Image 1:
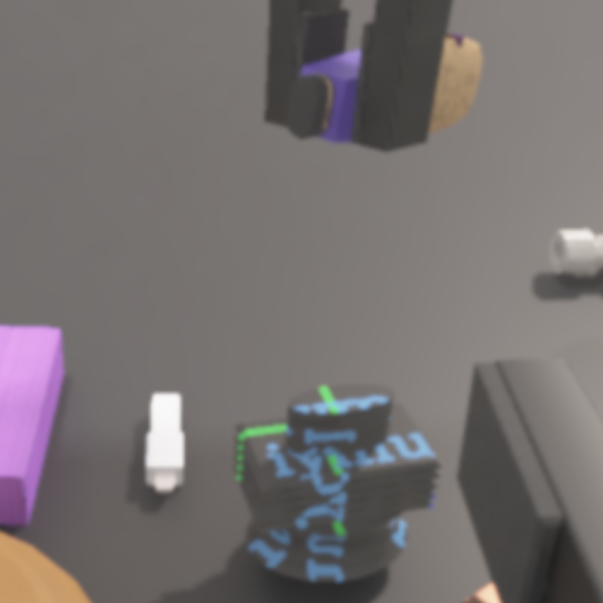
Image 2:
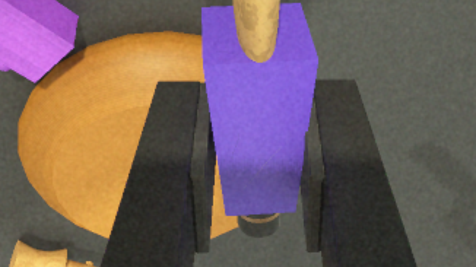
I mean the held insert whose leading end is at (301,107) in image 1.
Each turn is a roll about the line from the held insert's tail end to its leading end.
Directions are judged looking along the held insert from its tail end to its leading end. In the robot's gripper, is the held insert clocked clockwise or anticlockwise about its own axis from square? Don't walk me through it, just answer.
Anticlockwise

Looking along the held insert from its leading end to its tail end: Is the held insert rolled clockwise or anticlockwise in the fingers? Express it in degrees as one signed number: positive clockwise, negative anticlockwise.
4.3

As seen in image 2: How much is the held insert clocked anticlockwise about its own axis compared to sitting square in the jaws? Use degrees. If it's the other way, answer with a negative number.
4.3

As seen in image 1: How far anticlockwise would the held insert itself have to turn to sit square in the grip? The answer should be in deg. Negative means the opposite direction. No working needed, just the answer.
4.3

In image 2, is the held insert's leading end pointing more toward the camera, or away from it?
Away
